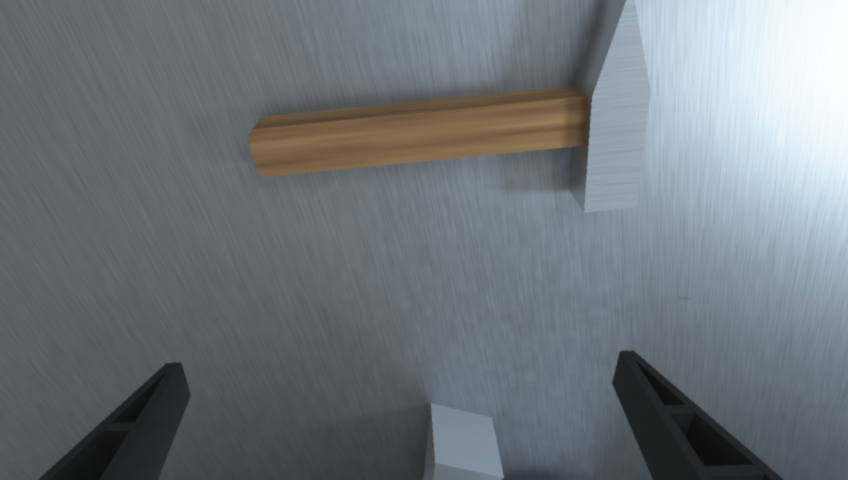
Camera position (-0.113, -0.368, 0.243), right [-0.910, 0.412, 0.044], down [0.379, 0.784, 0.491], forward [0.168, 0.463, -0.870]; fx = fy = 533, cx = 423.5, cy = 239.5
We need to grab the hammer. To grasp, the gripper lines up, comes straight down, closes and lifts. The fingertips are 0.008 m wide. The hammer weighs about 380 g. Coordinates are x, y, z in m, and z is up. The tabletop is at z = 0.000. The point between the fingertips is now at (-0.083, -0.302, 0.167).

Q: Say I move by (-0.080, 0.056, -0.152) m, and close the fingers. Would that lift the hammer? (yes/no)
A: yes
